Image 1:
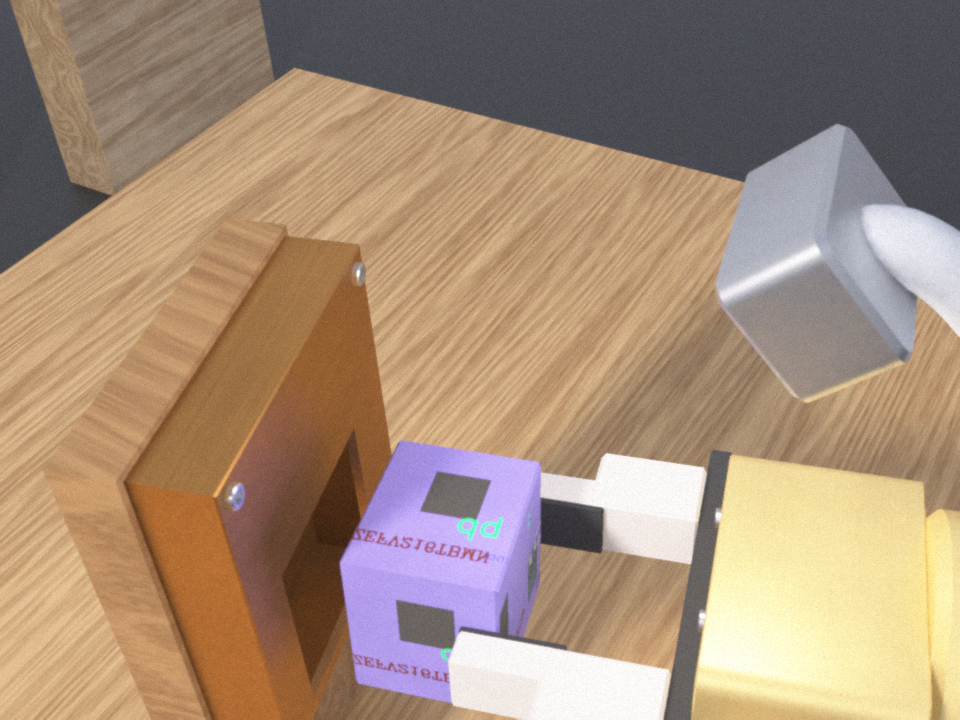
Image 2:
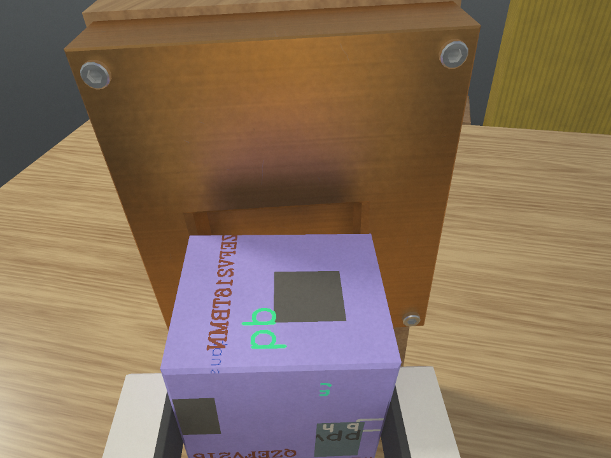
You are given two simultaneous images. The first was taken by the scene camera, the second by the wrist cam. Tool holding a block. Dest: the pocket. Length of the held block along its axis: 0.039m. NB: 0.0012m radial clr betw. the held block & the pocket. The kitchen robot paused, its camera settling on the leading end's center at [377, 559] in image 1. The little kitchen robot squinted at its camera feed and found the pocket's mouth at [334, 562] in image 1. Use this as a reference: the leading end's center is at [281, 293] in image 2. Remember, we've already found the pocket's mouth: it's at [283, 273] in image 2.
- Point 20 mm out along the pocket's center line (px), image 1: [404, 575]
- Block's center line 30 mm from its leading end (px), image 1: [486, 580]
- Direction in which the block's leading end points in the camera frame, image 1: [-0.97, -0.14, 0.22]
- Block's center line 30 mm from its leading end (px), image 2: [282, 389]
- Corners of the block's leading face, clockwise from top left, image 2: [193, 235], [367, 234], [351, 338], [211, 341]
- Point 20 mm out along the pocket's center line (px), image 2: [284, 323]
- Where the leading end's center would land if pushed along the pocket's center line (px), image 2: [281, 261]
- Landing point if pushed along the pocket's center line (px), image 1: [331, 551]

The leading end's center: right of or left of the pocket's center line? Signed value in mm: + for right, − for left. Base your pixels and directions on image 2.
-0.6

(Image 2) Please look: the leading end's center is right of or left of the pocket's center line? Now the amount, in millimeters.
Left, 0.6 mm

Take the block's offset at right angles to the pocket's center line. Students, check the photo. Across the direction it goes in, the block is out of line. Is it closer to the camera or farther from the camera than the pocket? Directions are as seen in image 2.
Closer

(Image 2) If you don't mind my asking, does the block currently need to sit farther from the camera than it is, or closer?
farther

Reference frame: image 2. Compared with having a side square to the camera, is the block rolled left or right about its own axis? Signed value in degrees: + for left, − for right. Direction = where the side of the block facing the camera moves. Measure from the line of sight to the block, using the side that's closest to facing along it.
0

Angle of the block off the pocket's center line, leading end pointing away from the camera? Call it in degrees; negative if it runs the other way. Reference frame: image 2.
-1

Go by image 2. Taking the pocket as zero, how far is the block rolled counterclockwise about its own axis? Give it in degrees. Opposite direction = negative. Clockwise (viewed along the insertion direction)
-4

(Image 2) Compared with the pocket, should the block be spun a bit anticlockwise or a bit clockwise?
anticlockwise

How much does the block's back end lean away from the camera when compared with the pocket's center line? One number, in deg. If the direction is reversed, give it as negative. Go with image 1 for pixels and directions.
1
